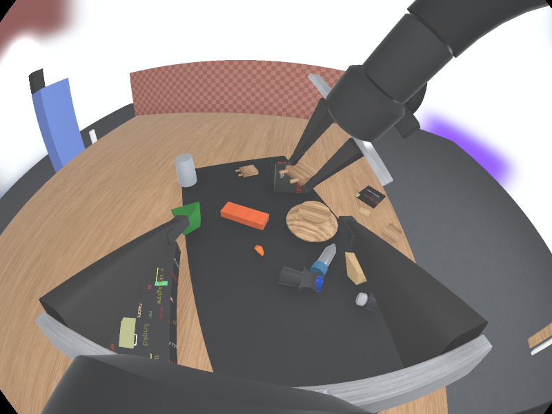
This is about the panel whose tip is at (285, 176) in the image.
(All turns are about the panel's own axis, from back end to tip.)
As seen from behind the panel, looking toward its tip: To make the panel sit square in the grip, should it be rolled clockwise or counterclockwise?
Counterclockwise
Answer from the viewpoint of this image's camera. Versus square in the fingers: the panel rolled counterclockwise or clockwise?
Counterclockwise
